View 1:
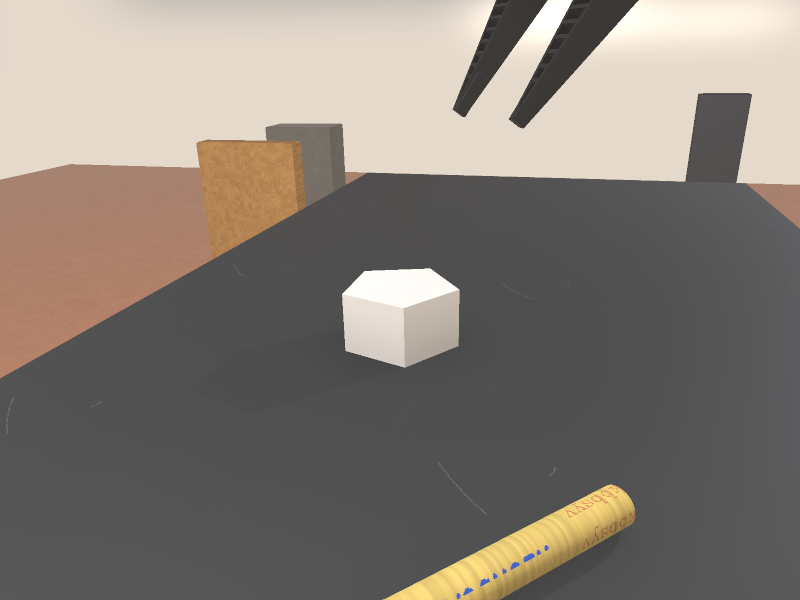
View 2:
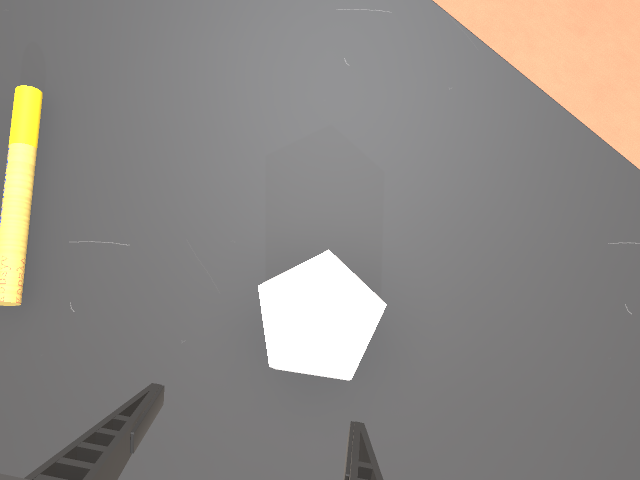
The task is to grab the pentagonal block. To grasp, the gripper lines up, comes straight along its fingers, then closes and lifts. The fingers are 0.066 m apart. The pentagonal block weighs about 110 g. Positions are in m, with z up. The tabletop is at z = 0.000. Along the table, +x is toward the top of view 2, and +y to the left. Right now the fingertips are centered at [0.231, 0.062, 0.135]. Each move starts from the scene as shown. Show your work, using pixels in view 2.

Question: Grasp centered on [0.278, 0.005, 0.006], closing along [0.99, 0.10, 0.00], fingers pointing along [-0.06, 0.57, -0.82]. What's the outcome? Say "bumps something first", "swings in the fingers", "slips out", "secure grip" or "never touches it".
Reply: Open fingertips: [374, 265] and [389, 377]
Their height above the table: 0.006 m
Way in: clear.
The fingers overlap it by 0.006 m from their tips.
They meet a corner or a slope.
That's too steep for friction to hold.
Answer: slips out

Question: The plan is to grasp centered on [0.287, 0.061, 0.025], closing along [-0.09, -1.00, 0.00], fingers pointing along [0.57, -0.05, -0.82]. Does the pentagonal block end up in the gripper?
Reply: Open fingertips: [225, 296] and [342, 306]
Their height above the table: 0.025 m
Way in: a finger hits the pentagonal block at [343, 327].
Answer: No.
